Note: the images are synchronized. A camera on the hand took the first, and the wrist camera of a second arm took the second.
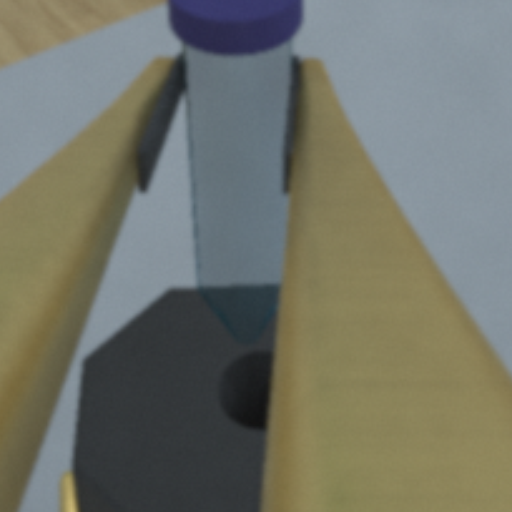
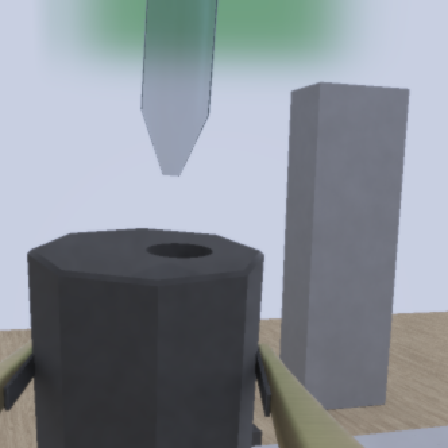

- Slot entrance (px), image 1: (262, 389)
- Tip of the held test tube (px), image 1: (246, 336)
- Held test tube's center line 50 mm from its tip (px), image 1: (238, 77)
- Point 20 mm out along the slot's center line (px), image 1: (259, 317)
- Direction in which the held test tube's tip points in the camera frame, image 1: [-0.01, 0.82, 0.58]
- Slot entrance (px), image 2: (179, 250)
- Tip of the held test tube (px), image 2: (170, 175)
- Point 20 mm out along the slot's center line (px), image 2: (181, 155)
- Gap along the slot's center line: 15.8 mm
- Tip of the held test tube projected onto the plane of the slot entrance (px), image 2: (169, 249)
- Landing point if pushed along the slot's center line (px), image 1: (249, 392)

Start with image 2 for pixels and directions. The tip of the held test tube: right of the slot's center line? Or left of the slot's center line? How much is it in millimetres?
Left, 2.2 mm

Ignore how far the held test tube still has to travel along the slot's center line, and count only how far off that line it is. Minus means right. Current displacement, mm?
2.2 mm

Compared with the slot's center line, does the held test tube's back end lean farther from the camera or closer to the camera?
Farther

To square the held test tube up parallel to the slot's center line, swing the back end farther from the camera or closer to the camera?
Closer

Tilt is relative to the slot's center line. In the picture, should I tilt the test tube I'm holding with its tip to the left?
No

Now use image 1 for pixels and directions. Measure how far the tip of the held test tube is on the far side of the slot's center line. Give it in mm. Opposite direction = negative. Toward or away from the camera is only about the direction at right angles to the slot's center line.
-0.4
